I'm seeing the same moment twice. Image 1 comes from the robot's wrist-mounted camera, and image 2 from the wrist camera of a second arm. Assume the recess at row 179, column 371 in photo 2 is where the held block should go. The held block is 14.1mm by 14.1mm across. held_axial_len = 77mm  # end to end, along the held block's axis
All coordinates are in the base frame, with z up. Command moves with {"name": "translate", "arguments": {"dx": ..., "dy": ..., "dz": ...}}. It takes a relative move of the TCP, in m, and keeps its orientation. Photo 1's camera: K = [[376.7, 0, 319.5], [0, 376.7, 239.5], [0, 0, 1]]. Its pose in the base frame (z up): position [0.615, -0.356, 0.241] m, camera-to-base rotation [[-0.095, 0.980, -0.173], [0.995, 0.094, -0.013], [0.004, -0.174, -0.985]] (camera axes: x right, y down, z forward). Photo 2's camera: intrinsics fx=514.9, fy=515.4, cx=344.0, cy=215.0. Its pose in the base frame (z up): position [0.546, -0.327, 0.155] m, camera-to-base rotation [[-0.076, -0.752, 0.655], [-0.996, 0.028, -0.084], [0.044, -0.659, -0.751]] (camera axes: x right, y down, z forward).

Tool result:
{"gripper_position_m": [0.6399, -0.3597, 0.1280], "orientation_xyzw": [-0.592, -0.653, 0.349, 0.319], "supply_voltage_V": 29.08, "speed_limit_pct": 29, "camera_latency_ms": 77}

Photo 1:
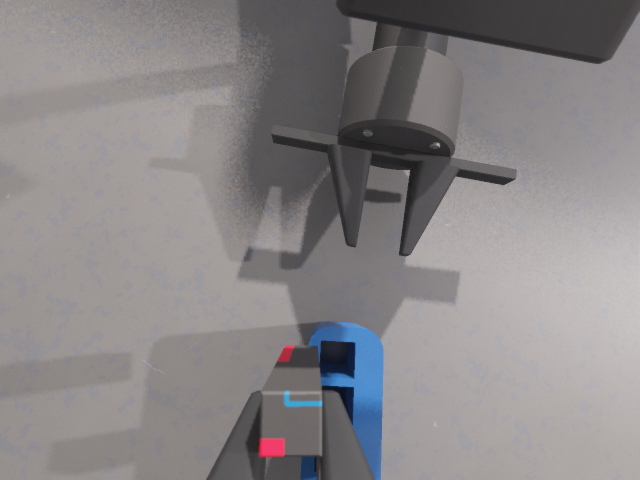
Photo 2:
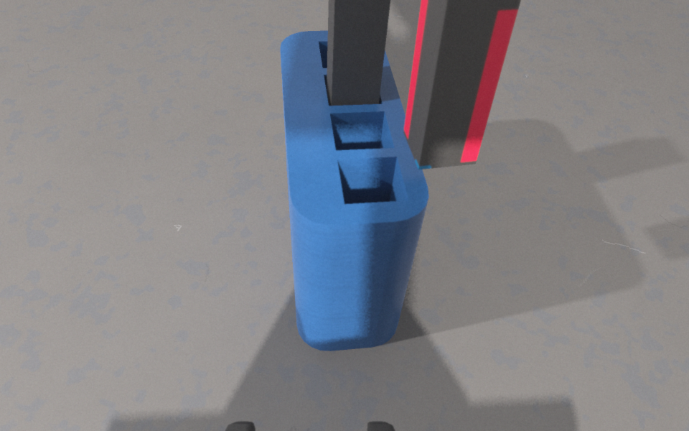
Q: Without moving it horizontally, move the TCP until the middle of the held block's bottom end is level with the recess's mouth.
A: {"name": "translate", "arguments": {"dx": 0.0000, "dy": 0.0000, "dz": -0.0083}}
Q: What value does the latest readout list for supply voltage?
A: 29.08 V
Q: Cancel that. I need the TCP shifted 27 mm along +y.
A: {"name": "translate", "arguments": {"dx": 0.0000, "dy": 0.0270, "dz": 0.0000}}
